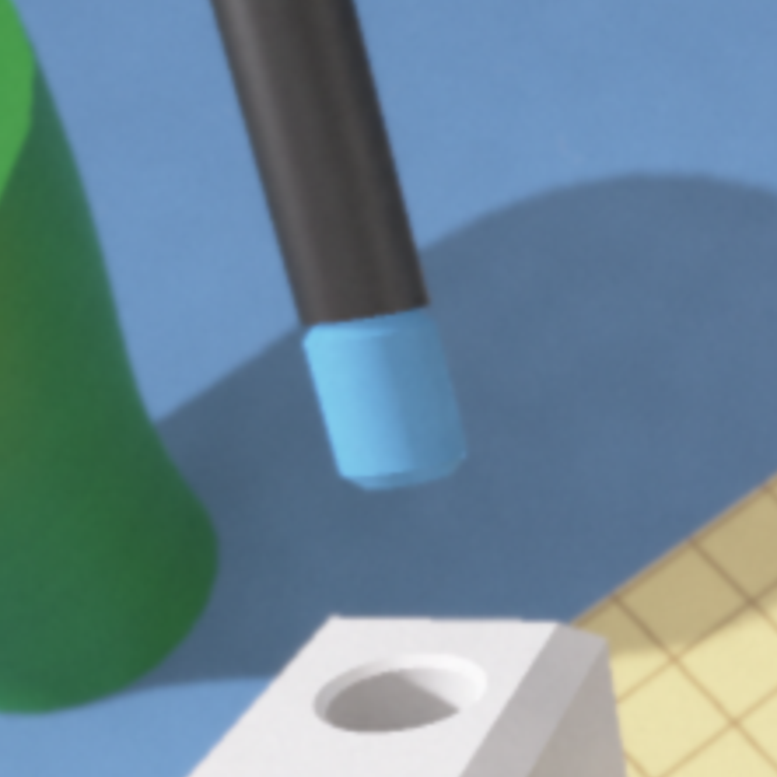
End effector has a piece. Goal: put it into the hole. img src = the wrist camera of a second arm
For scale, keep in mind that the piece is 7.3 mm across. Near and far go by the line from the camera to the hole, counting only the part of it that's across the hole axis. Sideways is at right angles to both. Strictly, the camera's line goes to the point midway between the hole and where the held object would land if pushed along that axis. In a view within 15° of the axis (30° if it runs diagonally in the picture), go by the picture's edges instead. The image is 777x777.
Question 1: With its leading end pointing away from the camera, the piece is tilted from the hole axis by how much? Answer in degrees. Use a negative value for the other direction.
-11.4
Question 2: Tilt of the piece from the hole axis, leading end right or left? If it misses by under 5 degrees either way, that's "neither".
neither
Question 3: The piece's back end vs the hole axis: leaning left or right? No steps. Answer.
Left
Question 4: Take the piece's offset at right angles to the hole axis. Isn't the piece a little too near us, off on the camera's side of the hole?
No
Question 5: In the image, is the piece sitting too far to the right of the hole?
Yes
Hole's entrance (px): x=400, y=692
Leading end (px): x=409, y=477
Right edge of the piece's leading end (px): x=454, y=469
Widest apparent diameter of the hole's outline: 154 px
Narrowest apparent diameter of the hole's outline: 65 px
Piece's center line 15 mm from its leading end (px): x=340, y=217
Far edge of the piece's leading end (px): x=407, y=470
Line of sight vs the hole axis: 63.1 degrees
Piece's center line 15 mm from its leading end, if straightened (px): x=357, y=223
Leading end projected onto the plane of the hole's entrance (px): x=441, y=634
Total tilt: 11.8 degrees
